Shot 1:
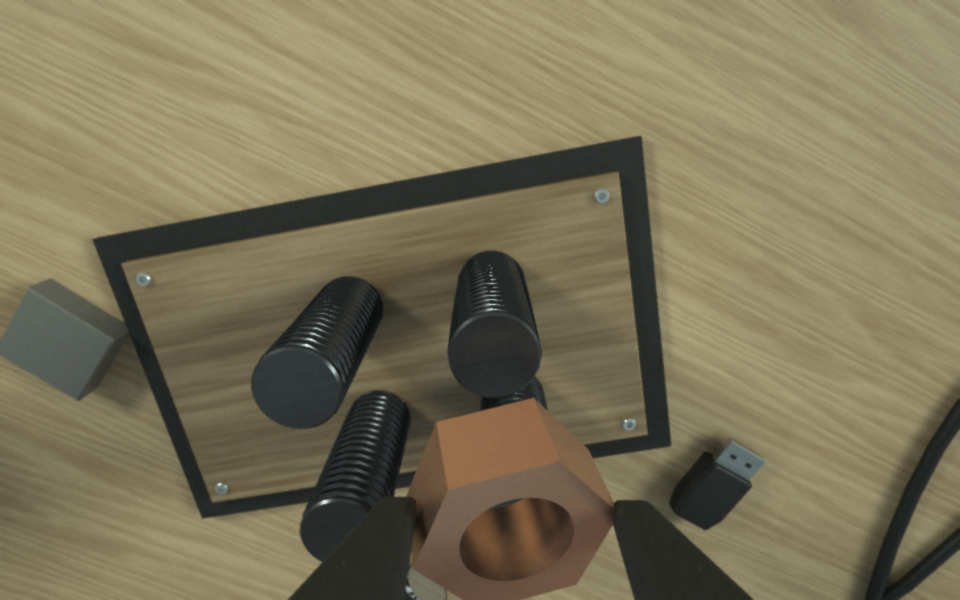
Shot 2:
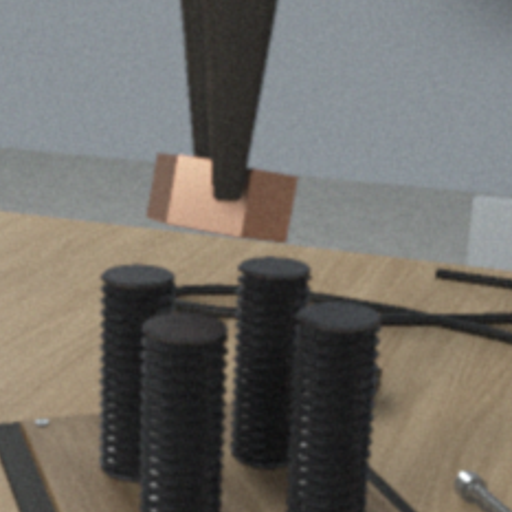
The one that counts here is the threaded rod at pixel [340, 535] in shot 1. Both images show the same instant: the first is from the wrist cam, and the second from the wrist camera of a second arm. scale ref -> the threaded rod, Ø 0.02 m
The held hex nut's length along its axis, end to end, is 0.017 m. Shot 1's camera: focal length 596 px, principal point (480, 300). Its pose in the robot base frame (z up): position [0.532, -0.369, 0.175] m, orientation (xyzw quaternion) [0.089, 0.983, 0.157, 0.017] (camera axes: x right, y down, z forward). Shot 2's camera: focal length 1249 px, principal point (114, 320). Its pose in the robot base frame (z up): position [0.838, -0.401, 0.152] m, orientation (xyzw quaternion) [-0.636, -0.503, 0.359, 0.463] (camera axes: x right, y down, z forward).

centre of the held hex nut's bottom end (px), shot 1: (497, 470)
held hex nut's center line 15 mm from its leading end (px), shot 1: (515, 531)
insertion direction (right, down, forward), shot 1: [0.01, -0.31, 0.95]
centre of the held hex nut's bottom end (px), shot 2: (214, 230)
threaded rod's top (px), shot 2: (339, 314)
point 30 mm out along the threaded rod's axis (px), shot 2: (348, 187)
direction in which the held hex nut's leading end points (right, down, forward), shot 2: [-0.17, 0.98, 0.12]
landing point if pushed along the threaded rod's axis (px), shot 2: (213, 272)
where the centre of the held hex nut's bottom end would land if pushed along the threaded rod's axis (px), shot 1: (496, 440)
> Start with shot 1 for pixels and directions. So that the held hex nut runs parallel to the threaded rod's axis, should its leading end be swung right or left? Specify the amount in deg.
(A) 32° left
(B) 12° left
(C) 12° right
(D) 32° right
C
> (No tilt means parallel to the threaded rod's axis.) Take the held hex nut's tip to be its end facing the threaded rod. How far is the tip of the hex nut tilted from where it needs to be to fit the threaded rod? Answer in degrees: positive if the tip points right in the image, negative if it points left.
-12°
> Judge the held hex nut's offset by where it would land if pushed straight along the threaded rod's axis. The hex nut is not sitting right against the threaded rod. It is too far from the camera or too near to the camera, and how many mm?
Too near to the camera, by 30.8 mm.
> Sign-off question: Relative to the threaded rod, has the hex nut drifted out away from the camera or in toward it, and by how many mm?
In toward the camera, 30.8 mm
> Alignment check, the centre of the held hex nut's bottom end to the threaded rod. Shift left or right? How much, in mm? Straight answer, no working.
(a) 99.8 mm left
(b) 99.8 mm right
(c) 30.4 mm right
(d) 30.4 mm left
d
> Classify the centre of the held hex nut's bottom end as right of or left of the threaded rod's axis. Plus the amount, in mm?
right, 30.4 mm
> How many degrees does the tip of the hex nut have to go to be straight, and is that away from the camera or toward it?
8°, away from the camera
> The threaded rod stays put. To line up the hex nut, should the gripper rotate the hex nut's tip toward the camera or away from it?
Rotate the tip 8° away from the camera.
